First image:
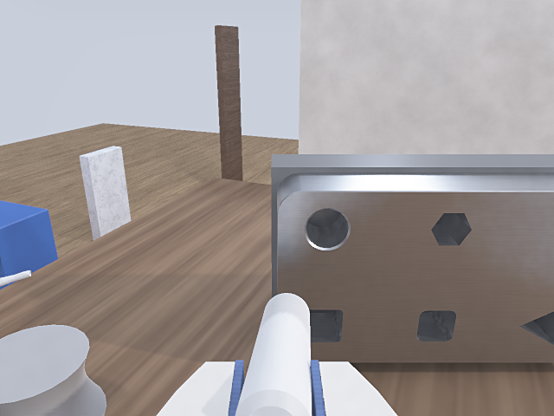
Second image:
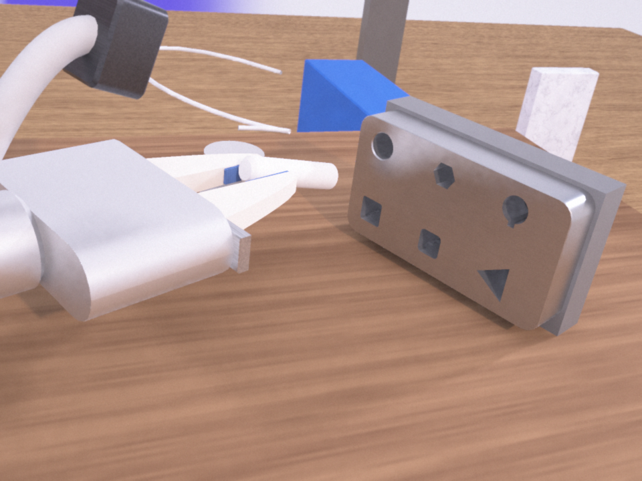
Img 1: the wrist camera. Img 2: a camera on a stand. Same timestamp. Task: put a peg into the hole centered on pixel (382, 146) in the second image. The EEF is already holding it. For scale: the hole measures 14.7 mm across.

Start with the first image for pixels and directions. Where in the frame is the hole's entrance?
(327, 229)
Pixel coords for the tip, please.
(287, 313)
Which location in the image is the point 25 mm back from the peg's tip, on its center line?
(282, 347)
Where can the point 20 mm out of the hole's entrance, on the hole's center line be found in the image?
(334, 256)
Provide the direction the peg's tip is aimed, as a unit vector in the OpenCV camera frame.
[0.07, -0.11, 0.99]
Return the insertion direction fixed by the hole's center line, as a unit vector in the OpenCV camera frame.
[0.00, -0.36, 0.93]
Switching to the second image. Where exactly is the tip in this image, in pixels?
(331, 176)
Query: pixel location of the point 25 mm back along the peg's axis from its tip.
(297, 173)
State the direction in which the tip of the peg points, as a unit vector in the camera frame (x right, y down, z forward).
[0.71, -0.01, 0.70]
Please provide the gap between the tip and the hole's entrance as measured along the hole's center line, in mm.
22
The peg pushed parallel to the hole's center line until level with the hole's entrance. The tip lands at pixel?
(358, 168)
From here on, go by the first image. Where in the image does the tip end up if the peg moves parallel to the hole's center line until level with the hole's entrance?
(285, 278)
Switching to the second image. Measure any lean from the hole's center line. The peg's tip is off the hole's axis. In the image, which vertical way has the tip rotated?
Down
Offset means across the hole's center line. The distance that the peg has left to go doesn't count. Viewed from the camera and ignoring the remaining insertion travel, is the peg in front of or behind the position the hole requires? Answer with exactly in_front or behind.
behind
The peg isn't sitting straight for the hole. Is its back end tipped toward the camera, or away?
Toward
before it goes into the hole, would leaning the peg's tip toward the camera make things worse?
no
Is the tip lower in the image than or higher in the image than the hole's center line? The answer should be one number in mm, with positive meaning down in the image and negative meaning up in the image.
9
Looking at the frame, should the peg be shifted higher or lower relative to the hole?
Higher
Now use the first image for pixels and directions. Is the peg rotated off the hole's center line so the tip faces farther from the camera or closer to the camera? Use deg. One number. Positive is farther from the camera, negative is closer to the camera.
15
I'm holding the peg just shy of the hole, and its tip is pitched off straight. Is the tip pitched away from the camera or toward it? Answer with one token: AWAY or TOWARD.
AWAY
